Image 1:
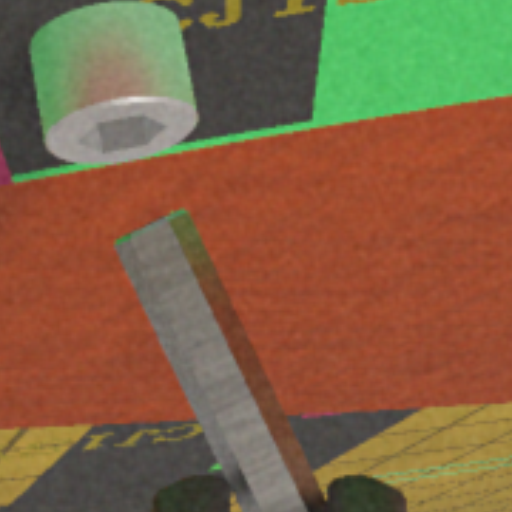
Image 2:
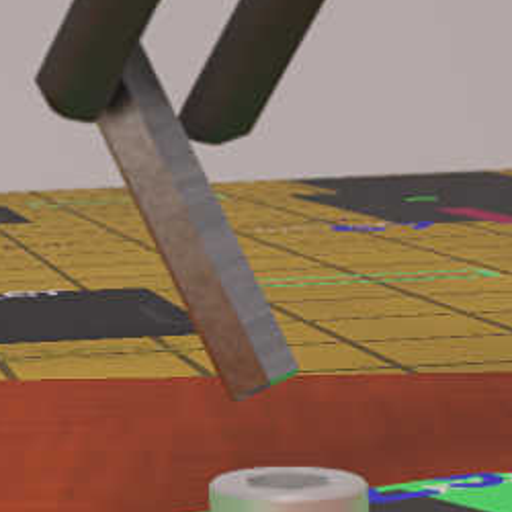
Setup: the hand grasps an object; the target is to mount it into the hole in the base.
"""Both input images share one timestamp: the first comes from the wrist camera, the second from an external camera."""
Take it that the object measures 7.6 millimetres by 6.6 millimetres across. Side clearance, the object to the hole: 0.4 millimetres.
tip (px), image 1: (148, 223)
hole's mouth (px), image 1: (122, 134)
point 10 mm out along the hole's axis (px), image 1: (140, 234)
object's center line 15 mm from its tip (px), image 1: (218, 369)
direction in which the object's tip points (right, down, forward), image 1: [-0.42, -0.89, -0.15]
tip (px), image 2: (266, 388)
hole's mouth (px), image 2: (287, 480)
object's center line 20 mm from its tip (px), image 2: (172, 195)
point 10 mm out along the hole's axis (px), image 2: (285, 374)
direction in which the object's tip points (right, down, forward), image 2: [0.42, 0.90, -0.12]
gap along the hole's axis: 8.5 mm
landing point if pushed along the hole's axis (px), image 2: (268, 478)
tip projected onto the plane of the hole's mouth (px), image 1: (133, 139)

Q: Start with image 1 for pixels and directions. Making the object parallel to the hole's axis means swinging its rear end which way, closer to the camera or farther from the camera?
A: closer

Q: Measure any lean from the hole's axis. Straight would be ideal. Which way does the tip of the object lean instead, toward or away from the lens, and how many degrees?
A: Toward the lens, 21°

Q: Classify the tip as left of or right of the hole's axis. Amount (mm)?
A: 0.9 mm right

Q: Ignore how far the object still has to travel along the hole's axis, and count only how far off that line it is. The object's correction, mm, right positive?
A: -0.9 mm

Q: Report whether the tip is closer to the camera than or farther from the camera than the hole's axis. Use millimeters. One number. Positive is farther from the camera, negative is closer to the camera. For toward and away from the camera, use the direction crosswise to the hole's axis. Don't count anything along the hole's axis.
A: 1.8

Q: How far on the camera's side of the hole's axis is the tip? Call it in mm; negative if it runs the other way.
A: -1.8

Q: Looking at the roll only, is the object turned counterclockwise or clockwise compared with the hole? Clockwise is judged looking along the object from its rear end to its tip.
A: counterclockwise

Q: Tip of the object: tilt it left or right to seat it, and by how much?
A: Right by 15°

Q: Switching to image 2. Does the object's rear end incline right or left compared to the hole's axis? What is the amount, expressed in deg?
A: 24° left

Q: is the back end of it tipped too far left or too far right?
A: left
